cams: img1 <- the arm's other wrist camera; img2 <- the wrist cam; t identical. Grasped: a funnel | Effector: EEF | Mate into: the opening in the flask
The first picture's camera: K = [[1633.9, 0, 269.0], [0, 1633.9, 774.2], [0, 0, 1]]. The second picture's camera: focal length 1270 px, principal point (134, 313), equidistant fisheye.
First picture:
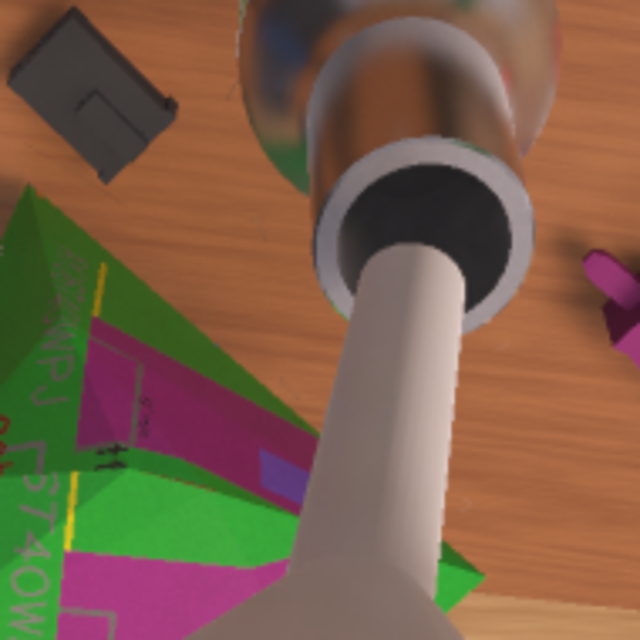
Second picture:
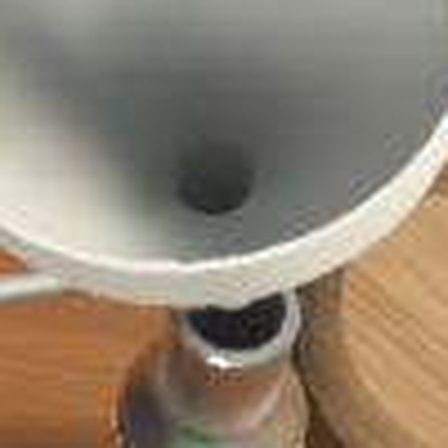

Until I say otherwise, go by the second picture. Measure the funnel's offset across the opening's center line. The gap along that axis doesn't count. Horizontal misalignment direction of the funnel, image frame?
left
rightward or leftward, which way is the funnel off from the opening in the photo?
leftward
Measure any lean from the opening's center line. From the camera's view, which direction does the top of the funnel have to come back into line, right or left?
Right
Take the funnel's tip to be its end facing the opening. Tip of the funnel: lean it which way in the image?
Left
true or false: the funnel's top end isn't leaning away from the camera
true
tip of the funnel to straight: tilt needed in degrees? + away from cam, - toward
-12°
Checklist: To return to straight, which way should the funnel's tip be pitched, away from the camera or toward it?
The tip should be pitched 12° toward the camera.
